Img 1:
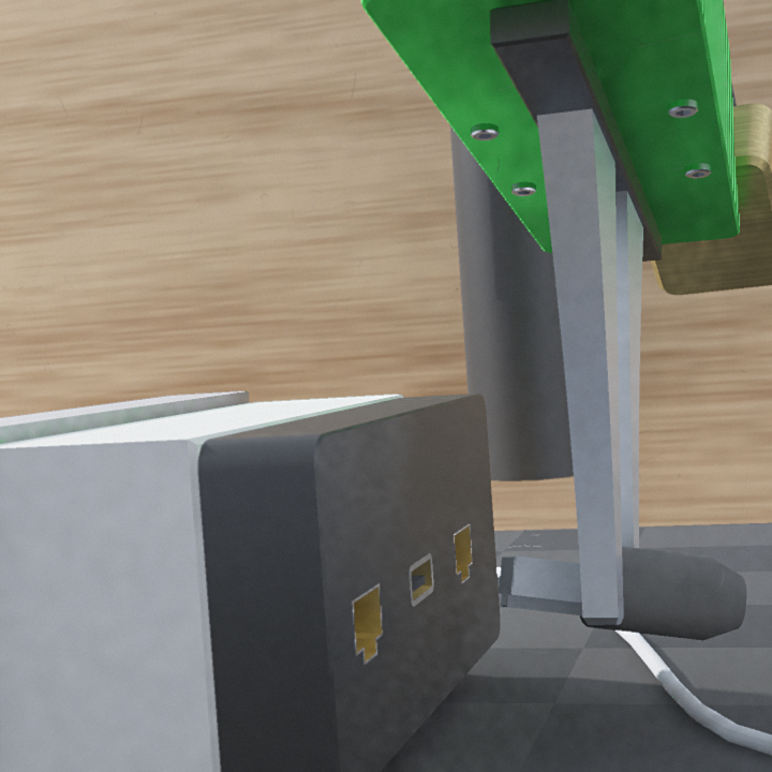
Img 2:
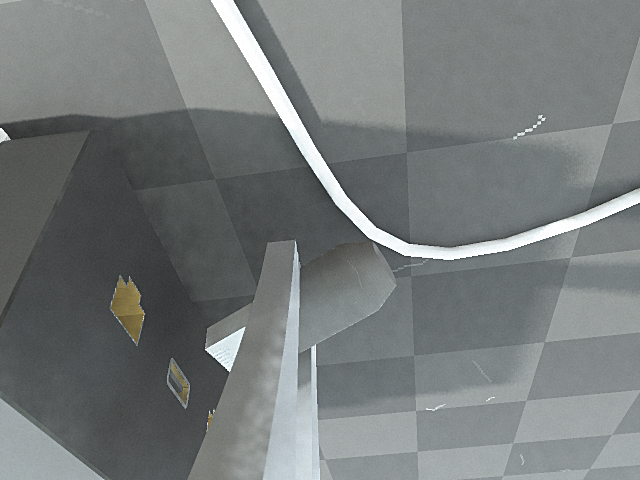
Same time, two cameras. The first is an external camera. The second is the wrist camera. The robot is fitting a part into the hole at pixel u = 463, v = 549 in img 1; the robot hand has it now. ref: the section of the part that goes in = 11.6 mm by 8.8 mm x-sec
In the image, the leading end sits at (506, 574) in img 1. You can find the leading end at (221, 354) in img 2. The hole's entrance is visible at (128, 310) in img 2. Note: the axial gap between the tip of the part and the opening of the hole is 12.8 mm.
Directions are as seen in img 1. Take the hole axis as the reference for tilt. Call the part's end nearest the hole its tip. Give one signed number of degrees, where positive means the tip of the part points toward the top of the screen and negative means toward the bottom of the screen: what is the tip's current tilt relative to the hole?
8
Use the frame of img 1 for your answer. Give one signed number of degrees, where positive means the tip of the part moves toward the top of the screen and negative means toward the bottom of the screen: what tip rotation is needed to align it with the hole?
-8
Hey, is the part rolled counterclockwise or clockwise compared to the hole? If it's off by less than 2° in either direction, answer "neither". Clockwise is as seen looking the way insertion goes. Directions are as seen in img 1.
clockwise
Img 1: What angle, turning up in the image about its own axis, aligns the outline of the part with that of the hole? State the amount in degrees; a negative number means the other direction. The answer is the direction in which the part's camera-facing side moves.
-12
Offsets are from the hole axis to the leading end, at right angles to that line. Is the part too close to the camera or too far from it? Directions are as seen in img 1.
Too close
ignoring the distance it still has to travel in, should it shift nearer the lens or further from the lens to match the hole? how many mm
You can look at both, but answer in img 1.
further from the lens, 20 mm
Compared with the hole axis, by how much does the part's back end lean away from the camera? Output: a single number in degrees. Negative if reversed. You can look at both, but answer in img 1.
24
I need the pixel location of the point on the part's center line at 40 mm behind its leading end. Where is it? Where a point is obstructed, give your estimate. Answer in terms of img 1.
(726, 600)
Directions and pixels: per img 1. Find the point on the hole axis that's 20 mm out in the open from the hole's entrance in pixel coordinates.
(566, 546)
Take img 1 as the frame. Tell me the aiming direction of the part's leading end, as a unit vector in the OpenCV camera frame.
[-0.99, -0.13, -0.10]
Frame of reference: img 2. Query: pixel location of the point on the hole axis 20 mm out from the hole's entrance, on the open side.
(229, 300)
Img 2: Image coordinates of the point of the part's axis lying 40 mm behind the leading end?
(376, 266)
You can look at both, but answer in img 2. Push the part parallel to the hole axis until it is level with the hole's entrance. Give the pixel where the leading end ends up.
(166, 359)
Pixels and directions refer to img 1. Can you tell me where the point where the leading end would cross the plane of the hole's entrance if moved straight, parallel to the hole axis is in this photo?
(435, 576)
